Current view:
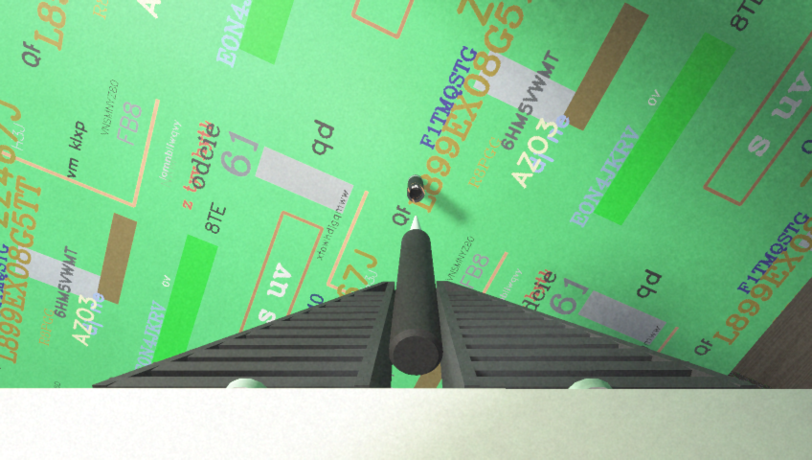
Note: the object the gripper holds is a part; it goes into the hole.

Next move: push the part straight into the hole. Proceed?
Yes. It's lined up and straight, so slide it straight in.
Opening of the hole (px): (415, 193)
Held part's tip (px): (416, 217)
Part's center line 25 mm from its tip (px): (416, 233)
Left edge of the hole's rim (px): (409, 193)
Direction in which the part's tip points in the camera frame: [0.03, -0.30, 0.95]
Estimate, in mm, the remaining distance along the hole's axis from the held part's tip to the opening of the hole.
Hard to tell from nearly end-on: probably 49 to 73 mm. A side view would help.
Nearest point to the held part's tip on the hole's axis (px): (416, 217)
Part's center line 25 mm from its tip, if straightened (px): (416, 233)
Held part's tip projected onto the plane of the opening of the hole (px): (415, 193)
